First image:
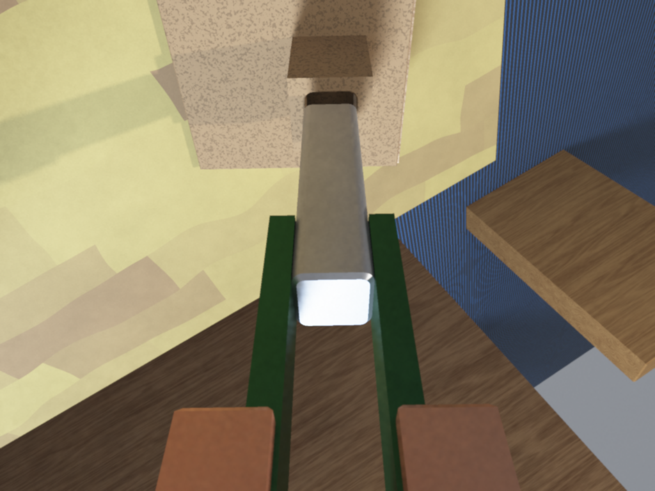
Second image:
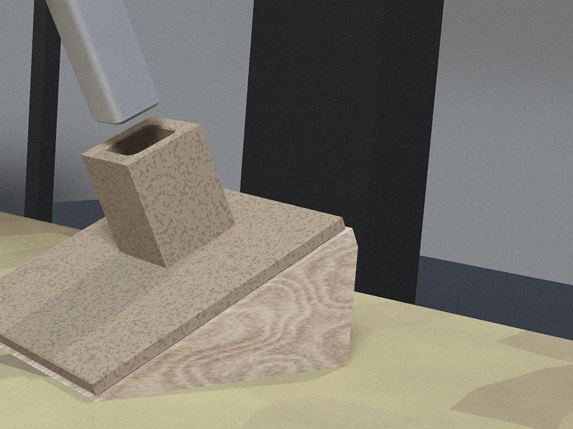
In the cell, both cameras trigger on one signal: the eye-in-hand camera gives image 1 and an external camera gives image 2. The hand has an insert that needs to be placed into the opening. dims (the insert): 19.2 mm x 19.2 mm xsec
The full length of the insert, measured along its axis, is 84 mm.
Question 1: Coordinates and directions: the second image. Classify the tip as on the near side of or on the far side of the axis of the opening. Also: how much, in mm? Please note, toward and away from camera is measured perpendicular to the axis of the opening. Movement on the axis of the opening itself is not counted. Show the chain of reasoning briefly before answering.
The second image: tip at [127, 112], opening at [140, 139]
The first image: tip at [330, 126], opening at [330, 116]
Let g be the gap along the axis, d the offset away from the second image's camera, and s the offset to the right in the second image
s ≈ -0.8 mm
In the second image it looks 10.1 mm out along the axis: 0.95 g + 0.31 d = 10.1
In the first image it looks 3.8 mm out along the axis: 0.49 g - 0.78 d + 0.39 s = 3.8
Solving: g = 10.3 mm, d = 1.2 mm
Answer: Far side, 1.2 mm

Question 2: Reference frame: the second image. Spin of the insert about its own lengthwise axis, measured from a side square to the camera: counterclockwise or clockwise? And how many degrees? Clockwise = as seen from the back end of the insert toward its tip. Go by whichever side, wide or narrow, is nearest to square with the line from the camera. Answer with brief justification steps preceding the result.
Across its tip, its midline runs from [107, 123] to [146, 102]
Square to the camera, that would run from [104, 121] to [150, 104]
So it's rolled about 27° counterclockwise
Answer: Counterclockwise, 27°

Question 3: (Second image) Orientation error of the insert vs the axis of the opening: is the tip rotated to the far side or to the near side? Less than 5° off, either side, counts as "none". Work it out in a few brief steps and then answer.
If it were straight, the insert would be seen about 73° from end-on
It's seen about 74° from end-on
Its back end leans 74 - 73 = 1° to the far side, so its tip points to the near side
Answer: none

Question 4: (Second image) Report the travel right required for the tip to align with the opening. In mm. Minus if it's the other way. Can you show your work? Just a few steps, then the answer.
Tip at [127, 112], opening at [140, 139]
Gap along the axis ≈ 10.2 mm
Pushed straight in, it lands at [137, 139]
Its miss has a component of 2.2 px left
Scale that way ≈ 2.9 px/mm
Offset = 2.2 / 2.9 = 0.8 mm
Answer: +0.8
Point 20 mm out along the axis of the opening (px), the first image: [331, 144]
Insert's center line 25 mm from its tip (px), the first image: [331, 164]
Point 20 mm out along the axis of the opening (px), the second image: [120, 86]
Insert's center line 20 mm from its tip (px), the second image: [106, 59]
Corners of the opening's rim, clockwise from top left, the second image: [102, 149], [147, 124], [178, 130], [132, 155]
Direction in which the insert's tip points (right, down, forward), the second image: [0.30, 0.87, 0.39]
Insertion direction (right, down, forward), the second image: [0.28, 0.87, 0.41]
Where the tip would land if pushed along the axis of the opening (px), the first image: [330, 113]
